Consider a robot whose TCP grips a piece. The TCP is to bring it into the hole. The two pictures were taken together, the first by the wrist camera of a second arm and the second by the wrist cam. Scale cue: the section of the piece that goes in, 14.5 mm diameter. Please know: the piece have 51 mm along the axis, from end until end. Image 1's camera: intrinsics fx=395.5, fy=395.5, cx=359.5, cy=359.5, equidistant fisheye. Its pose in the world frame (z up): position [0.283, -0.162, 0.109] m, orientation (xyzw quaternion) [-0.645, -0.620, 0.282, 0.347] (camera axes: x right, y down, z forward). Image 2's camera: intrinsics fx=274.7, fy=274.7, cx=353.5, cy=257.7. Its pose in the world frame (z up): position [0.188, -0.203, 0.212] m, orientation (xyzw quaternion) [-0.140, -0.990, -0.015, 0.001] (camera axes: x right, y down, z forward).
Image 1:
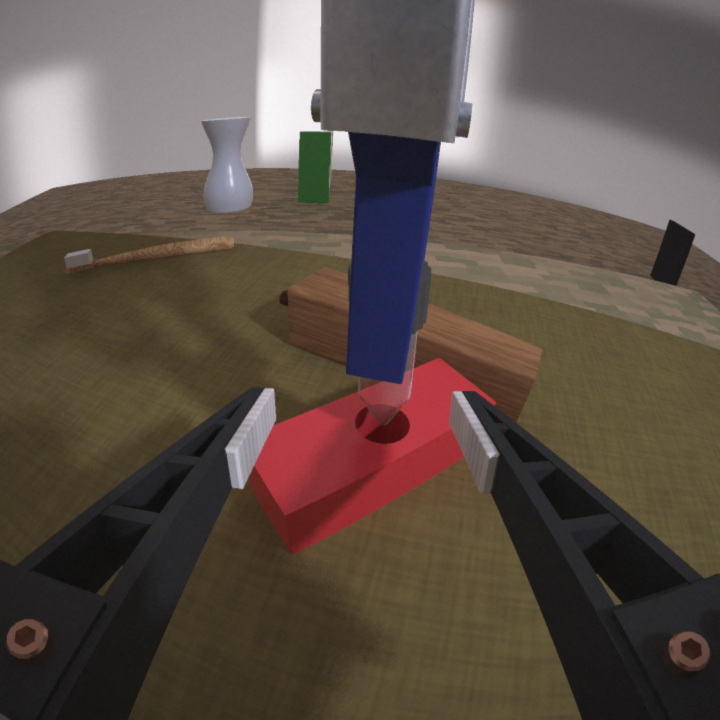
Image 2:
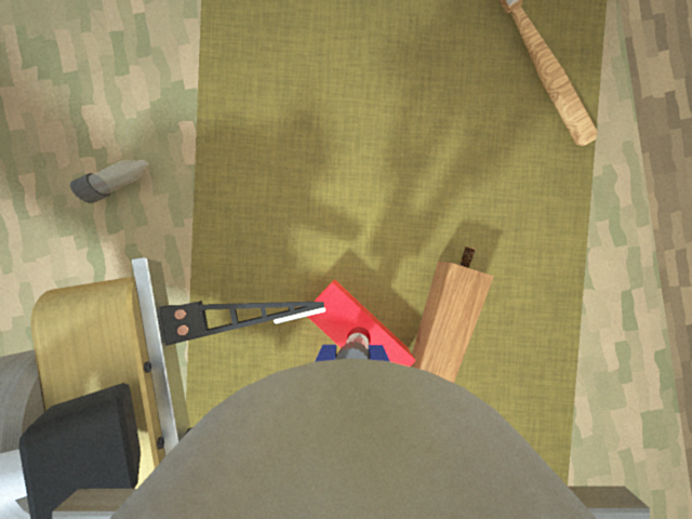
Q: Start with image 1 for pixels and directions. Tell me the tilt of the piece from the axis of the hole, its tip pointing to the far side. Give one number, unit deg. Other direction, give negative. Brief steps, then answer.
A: If it were straight, the piece would be seen about 45° from end-on
It's seen about 39° from end-on
Its rear end leans 45 - 39 = 6° to the near side, so its tip points to the far side
=> 6

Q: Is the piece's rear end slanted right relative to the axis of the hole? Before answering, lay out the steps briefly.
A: Tip at [383, 420]
10 mm back along its center line: [384, 397]
If it were straight, that would be at [386, 395]
The difference has a component of 2.2 px left
At about 3.54 px/mm, that's 2.2 / 3.54 = 0.6 mm
Its rear end leans asin(0.6 / 10) = 3° that way, so its tip points right
=> No

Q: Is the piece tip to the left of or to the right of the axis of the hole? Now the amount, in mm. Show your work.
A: Tip at [383, 420], hole at [382, 423]
Gap along the axis ≈ 1.1 mm
Pushed straight in, it lands at [382, 422]
Its miss has a component of 0.1 px right
Scale that way ≈ 3.31 px/mm
Offset = 0.1 / 3.31 = 0.0 mm
=> 0.0 mm
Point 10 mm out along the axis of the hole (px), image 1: [386, 398]
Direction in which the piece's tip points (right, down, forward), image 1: [0.01, 0.75, 0.67]
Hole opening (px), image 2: [359, 338]
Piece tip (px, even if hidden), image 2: [359, 339]
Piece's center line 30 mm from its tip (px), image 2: [355, 353]
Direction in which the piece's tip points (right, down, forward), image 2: [0.09, 0.03, 1.00]
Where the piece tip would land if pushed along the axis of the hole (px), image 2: [359, 338]

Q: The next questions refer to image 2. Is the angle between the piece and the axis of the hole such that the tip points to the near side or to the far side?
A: Far side

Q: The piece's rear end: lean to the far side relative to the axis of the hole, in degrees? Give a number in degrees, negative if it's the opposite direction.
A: -4
